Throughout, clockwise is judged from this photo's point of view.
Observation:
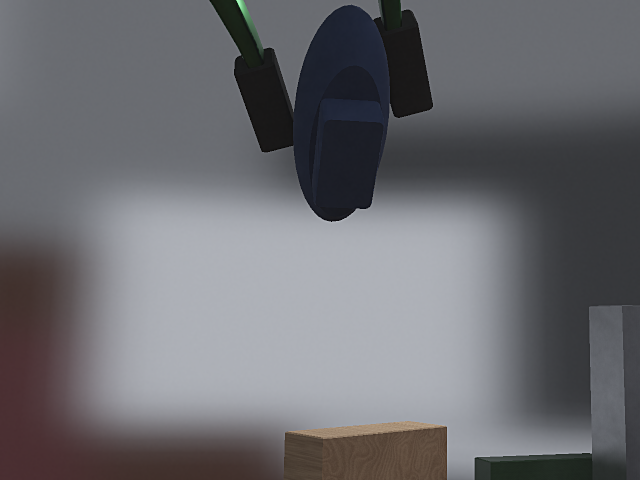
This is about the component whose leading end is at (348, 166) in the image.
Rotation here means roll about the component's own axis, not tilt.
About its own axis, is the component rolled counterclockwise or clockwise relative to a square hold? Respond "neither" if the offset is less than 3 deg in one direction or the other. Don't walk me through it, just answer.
clockwise
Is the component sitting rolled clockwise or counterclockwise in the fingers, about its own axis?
clockwise
